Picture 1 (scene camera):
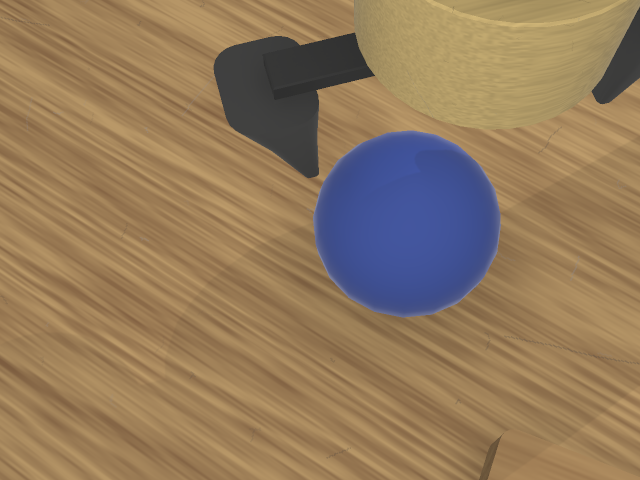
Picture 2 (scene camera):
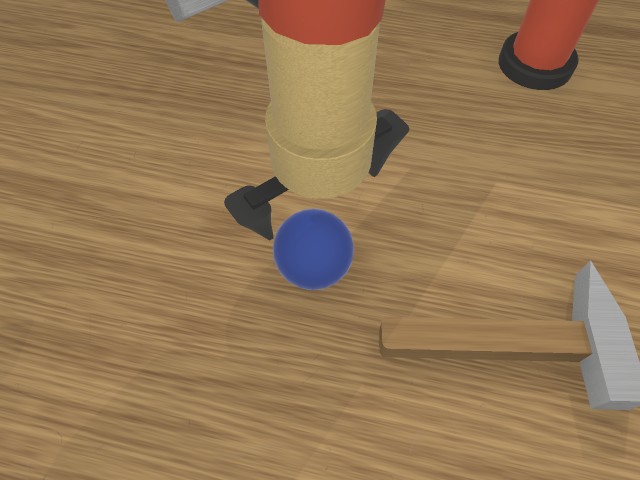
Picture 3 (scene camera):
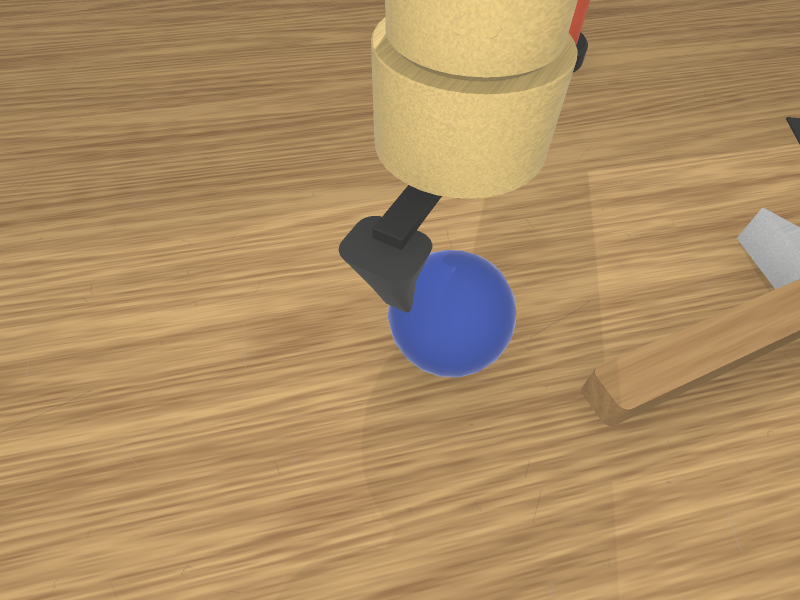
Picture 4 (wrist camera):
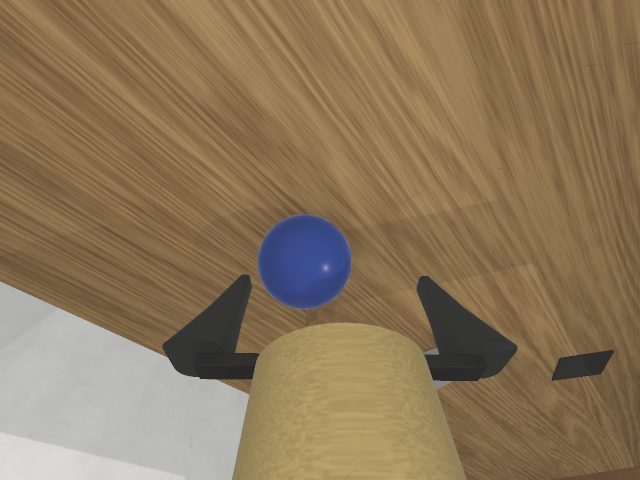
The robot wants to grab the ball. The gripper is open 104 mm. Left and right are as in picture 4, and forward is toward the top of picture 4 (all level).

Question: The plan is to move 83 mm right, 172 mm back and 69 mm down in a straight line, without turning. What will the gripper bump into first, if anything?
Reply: The ball
